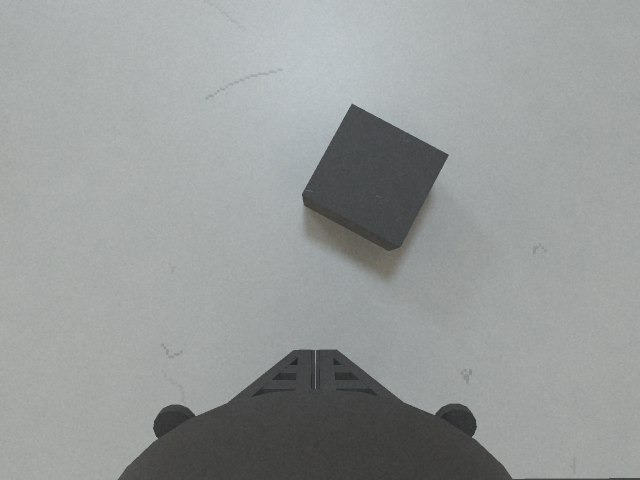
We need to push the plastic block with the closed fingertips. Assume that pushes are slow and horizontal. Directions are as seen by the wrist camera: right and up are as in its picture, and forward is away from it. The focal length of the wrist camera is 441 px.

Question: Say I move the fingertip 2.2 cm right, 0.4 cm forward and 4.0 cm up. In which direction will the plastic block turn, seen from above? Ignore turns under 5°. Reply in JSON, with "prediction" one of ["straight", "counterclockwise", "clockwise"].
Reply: {"prediction": "counterclockwise"}

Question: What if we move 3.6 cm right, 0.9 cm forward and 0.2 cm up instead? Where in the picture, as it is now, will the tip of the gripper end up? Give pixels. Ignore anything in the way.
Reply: (453, 352)
